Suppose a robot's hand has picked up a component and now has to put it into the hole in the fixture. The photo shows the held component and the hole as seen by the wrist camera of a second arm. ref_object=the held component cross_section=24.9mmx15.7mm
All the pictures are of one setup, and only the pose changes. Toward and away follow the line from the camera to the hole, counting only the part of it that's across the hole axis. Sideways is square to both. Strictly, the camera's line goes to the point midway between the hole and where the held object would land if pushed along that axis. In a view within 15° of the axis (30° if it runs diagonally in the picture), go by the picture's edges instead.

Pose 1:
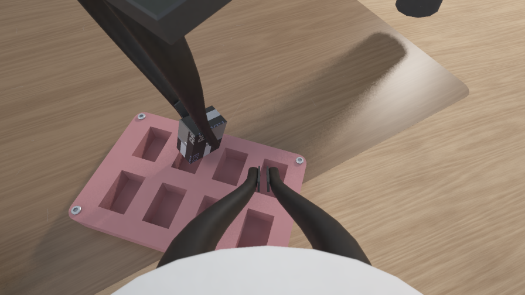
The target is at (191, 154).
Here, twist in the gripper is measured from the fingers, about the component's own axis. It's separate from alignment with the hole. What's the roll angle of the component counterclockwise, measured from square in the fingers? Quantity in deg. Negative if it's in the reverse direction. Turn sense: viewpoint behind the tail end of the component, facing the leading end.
1

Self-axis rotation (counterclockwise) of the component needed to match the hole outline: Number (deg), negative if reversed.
30

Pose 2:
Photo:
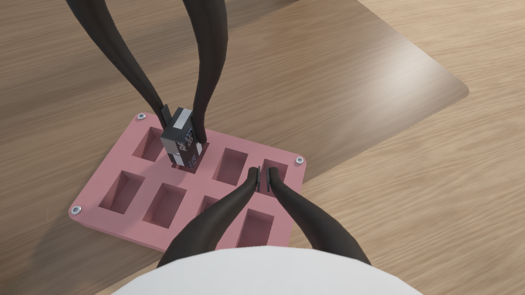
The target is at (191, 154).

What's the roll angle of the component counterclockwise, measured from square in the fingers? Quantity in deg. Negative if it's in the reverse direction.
0

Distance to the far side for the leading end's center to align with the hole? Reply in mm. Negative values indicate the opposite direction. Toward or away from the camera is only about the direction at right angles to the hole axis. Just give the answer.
0.0

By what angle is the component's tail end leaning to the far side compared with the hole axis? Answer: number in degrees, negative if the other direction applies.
0

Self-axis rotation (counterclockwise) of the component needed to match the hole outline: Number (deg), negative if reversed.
0

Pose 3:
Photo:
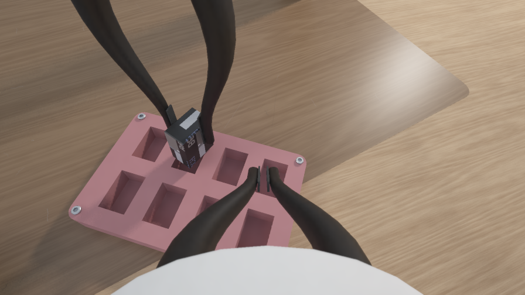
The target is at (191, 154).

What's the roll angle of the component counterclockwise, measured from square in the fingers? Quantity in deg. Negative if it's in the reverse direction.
-19

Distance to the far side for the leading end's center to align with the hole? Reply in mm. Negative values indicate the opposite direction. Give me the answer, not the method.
-1.2

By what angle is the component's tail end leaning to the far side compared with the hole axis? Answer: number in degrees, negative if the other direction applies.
-1

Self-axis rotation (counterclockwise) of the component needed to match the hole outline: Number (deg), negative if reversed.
19

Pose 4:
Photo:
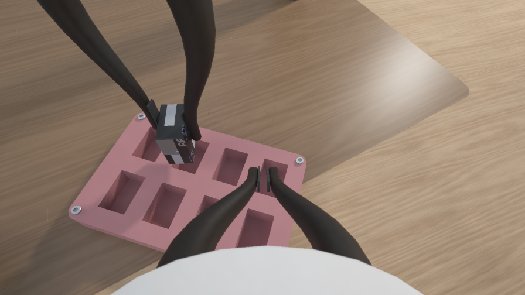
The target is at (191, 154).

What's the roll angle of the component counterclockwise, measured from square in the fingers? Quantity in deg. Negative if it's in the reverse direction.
20

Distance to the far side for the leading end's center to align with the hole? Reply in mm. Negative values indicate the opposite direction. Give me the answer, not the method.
0.6

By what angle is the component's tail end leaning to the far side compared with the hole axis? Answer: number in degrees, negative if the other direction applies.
-2

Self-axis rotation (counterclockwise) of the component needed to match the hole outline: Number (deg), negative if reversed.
-20

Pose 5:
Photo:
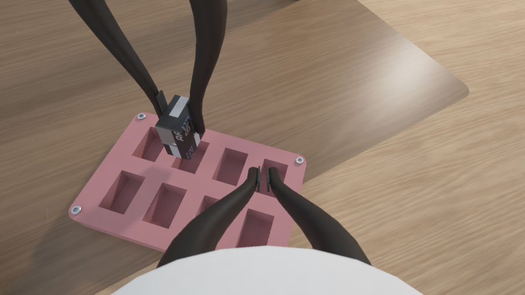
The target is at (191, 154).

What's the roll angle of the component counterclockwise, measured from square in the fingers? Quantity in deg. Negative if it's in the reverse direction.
0

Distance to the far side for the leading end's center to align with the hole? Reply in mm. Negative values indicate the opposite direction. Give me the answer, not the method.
0.4

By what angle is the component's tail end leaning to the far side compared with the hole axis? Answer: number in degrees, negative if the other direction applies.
0

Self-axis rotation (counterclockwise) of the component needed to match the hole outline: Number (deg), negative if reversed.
0

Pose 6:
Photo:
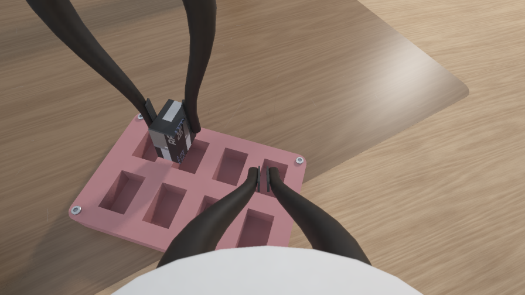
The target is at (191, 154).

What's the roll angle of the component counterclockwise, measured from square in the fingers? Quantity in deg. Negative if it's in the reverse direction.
-16

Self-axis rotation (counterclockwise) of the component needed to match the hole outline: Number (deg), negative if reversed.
0

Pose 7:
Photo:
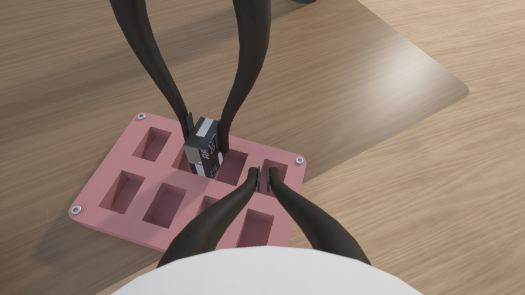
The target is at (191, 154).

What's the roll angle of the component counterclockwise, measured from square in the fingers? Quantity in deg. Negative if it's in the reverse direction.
0

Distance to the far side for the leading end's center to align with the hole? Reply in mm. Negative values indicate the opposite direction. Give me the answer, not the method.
12.1

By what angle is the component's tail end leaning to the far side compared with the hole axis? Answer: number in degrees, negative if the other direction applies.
7

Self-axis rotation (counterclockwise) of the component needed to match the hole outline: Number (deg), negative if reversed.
0

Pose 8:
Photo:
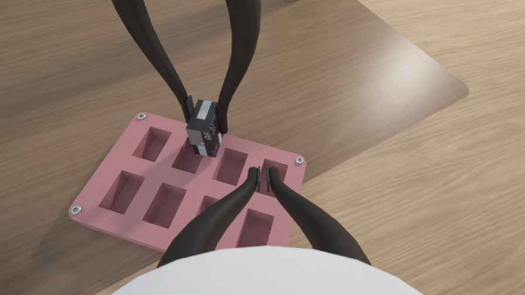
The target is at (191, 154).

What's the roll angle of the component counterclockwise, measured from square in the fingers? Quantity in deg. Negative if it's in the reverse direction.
5

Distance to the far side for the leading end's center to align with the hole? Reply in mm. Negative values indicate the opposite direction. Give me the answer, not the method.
-5.4

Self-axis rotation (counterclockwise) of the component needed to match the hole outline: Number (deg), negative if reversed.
-5
